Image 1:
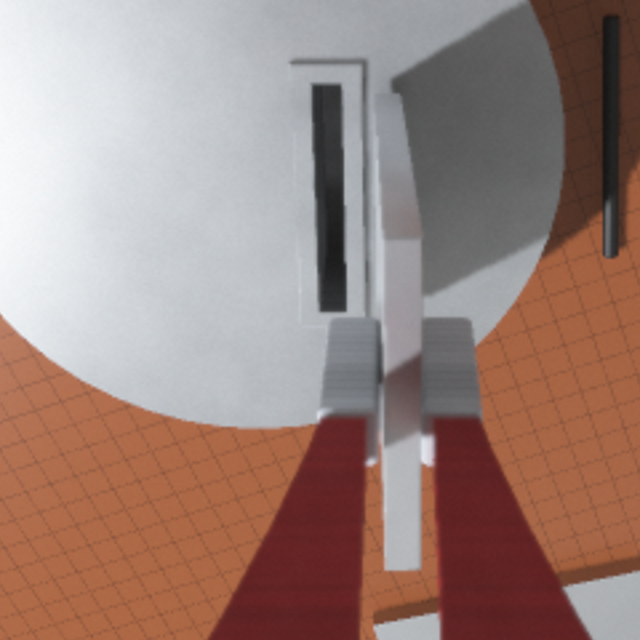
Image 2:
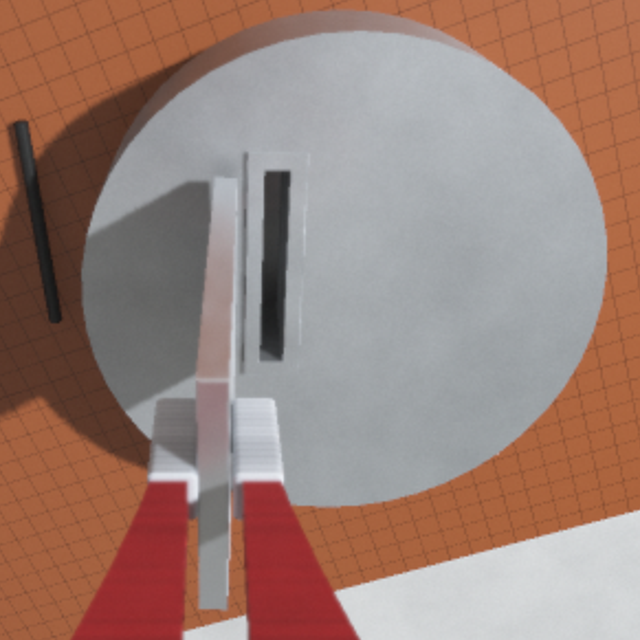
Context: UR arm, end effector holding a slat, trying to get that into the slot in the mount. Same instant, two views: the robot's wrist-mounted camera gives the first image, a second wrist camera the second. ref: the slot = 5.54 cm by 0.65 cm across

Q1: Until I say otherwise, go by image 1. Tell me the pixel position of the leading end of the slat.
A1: (387,214)
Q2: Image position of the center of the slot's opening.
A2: (330,203)
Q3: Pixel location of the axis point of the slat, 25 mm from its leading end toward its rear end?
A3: (391,256)
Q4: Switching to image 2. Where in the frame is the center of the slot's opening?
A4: (274,271)
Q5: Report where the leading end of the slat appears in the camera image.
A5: (225,274)
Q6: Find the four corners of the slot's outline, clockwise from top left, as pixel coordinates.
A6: (264,170), (290,170), (282,361), (259,361)
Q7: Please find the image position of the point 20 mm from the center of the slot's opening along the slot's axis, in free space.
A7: (278,304)
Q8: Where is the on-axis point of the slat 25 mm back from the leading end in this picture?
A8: (222,325)
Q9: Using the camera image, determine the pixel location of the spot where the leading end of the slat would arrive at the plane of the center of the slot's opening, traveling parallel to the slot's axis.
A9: (225,268)
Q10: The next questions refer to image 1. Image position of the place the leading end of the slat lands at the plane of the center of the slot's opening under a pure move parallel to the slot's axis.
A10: (387,206)
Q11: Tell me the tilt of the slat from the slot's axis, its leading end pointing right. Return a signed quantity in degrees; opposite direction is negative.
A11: -1
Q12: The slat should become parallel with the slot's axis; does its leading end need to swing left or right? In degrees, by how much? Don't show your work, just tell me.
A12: right, 1°
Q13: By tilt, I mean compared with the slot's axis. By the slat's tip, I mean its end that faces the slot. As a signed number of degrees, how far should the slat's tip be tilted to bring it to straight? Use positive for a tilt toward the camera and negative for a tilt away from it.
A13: +4°
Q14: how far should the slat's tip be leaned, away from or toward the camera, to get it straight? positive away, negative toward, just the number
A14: -4°
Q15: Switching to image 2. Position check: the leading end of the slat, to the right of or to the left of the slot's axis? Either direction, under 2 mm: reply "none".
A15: left
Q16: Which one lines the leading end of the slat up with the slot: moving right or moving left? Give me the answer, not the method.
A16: right
